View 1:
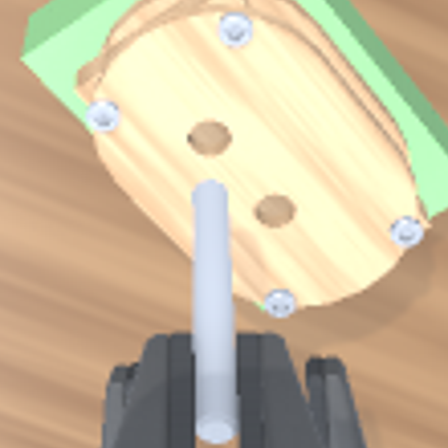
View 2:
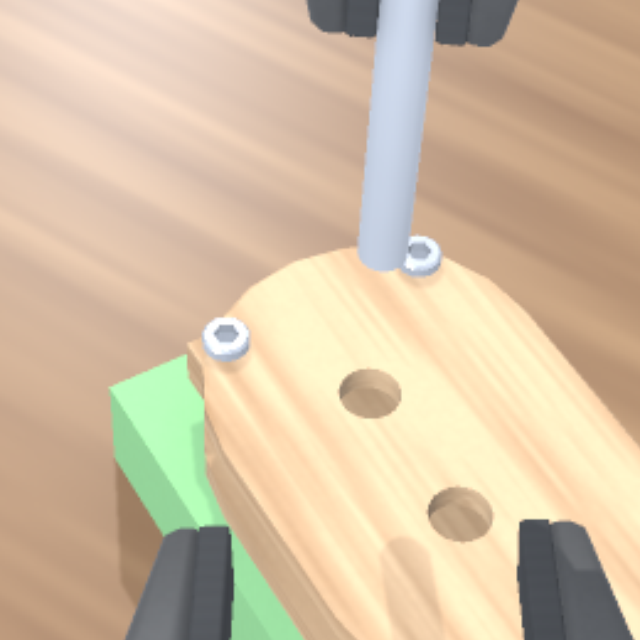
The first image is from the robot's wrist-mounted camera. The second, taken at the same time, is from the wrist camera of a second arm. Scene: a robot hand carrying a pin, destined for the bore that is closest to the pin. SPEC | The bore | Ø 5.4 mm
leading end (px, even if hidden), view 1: (210, 190)
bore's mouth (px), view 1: (209, 138)
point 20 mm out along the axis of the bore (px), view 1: (211, 239)
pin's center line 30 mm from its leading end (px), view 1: (215, 387)
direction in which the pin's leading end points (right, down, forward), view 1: [-0.01, -0.60, 0.80]
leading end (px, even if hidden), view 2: (382, 255)
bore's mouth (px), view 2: (370, 393)
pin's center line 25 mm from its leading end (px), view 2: (405, 33)
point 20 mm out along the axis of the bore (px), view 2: (385, 237)
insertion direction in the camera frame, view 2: [-0.05, 0.66, 0.75]
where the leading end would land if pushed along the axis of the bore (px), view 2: (371, 367)
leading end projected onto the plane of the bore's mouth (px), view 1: (208, 119)
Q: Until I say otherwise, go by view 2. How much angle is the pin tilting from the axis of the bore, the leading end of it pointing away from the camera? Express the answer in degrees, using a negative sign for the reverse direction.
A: 3
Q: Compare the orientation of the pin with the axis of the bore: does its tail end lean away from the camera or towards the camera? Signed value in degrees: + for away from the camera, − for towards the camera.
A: -3
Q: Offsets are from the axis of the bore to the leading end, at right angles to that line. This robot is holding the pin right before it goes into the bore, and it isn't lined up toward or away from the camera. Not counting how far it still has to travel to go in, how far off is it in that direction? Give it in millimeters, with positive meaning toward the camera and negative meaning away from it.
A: -2.7 mm
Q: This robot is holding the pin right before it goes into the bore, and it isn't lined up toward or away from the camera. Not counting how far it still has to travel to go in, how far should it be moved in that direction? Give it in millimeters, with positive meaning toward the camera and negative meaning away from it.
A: +2.7 mm
